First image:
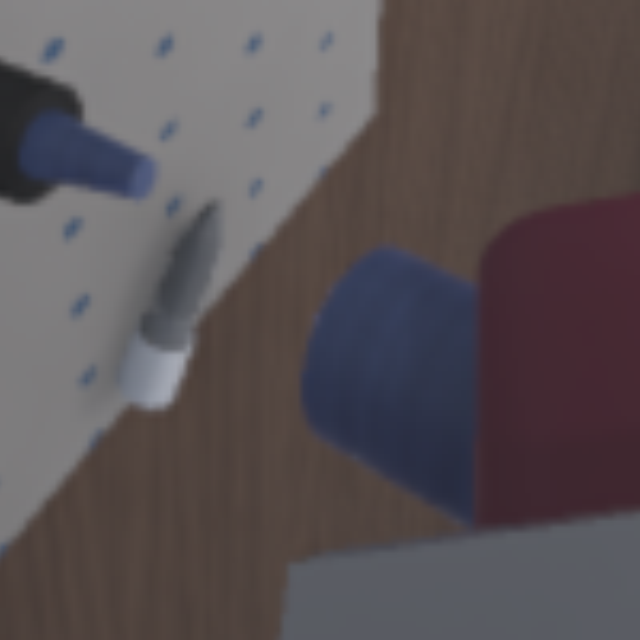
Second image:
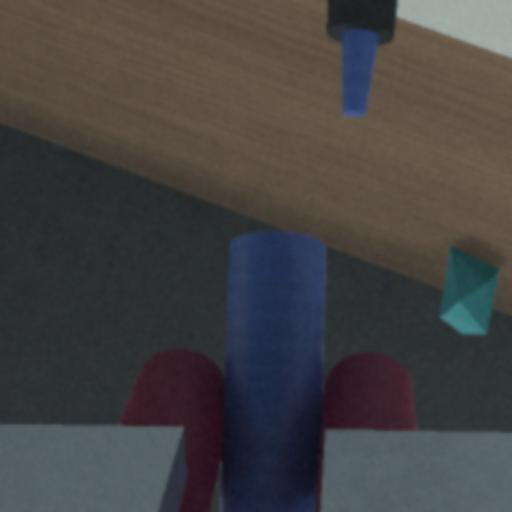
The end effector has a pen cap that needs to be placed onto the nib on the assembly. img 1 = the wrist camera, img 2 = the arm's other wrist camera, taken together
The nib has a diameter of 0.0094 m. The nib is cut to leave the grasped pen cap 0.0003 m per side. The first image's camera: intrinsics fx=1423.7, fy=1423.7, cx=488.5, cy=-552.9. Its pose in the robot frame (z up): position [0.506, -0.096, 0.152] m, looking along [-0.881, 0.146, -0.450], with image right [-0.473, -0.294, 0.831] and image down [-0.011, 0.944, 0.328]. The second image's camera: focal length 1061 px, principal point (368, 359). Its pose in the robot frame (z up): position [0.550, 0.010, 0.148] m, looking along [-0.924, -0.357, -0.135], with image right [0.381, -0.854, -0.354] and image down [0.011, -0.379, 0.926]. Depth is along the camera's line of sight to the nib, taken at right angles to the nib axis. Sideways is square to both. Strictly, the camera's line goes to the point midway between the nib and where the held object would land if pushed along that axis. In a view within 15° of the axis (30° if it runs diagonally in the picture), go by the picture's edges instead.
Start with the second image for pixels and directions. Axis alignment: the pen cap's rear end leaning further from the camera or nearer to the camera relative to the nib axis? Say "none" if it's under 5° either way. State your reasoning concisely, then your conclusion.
If it were straight, the pen cap would be seen about 83° from end-on
It's seen about 75° from end-on
Its rear end leans 83 - 75 = 8° nearer to the camera, so its leading end points further from the camera
=> Nearer
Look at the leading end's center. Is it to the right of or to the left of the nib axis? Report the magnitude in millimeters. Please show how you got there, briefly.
Leading end at (278, 244), nib at (354, 113)
Gap along the axis ≈ 17.1 mm
Pushed straight on, it lands at (289, 108)
Its miss has a component of 65.1 px to the left
Scale that way ≈ 8.03 px/mm
Offset = 65.1 / 8.03 = 8.1 mm
=> Left, 8.1 mm
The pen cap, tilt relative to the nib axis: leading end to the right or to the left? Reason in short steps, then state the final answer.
Leading end at (278, 244)
30 mm back along its center line: (271, 486)
If it were straight, that would be at (259, 485)
The difference has a component of 13.0 px to the right
At about 8.24 px/mm, that's 13.0 / 8.24 = 1.6 mm
Its rear end leans asin(1.6 / 30) = 3° that way, so its leading end points to the left
=> Left
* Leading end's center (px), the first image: (360, 340)
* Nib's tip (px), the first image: (144, 179)
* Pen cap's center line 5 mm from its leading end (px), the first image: (416, 370)
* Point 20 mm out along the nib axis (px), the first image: (378, 261)
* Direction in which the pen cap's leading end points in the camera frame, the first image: [-0.80, -0.02, 0.60]
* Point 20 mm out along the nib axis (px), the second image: (341, 273)
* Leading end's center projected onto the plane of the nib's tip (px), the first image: (166, 265)
